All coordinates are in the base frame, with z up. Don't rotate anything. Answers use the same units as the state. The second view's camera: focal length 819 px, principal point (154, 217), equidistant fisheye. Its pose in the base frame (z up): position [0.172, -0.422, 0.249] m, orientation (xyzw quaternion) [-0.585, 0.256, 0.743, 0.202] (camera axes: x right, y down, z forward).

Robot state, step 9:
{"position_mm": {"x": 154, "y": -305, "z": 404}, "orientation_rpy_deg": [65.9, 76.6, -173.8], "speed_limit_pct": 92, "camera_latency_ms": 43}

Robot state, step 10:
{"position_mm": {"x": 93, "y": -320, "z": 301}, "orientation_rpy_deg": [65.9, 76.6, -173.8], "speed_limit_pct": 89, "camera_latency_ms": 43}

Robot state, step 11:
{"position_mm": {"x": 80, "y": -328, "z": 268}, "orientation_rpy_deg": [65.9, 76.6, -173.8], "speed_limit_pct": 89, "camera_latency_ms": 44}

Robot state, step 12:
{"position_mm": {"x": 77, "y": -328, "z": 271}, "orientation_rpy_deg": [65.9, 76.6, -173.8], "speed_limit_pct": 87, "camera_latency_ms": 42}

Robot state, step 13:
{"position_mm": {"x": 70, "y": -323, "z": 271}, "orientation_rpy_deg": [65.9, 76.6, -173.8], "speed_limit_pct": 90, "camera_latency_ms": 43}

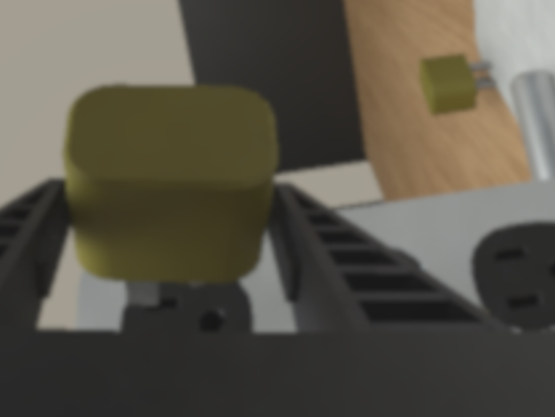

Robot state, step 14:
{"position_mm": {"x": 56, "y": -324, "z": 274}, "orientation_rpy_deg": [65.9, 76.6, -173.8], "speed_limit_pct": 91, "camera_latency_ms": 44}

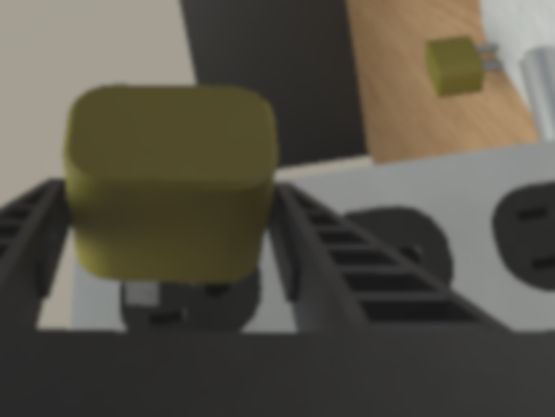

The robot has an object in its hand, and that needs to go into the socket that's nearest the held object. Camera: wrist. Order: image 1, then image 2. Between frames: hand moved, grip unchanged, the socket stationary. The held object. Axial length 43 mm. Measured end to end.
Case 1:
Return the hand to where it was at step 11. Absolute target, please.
{"x": 80, "y": -328, "z": 268}
